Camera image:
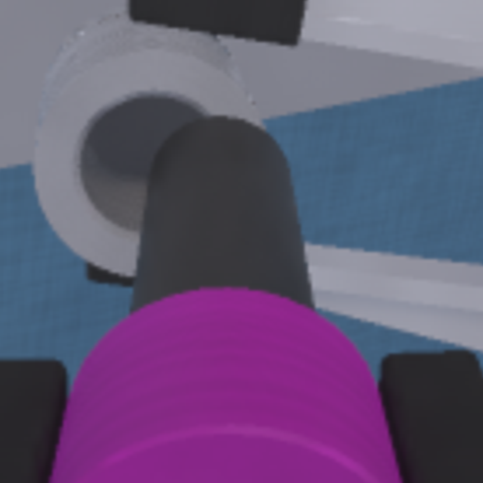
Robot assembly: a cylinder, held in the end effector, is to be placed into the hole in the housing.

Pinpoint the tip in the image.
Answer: [220, 184]
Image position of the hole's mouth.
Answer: [152, 168]
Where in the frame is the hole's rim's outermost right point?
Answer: [223, 151]
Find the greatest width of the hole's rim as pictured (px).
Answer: 146
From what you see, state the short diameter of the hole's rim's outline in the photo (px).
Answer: 138
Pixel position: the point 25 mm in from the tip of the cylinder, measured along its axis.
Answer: [221, 249]
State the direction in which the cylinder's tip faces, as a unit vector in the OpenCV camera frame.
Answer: [0.01, -0.24, 0.97]
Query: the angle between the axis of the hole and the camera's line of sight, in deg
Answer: 18
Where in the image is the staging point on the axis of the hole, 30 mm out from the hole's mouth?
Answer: [164, 243]
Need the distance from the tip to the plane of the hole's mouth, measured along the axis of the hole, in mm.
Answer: 3.3
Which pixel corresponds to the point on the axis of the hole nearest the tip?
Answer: [153, 175]
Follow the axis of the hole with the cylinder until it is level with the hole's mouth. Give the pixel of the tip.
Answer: [217, 177]
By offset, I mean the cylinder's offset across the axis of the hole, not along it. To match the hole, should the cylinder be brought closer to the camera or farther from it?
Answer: Closer
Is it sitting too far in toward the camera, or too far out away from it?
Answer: Too far out away from it
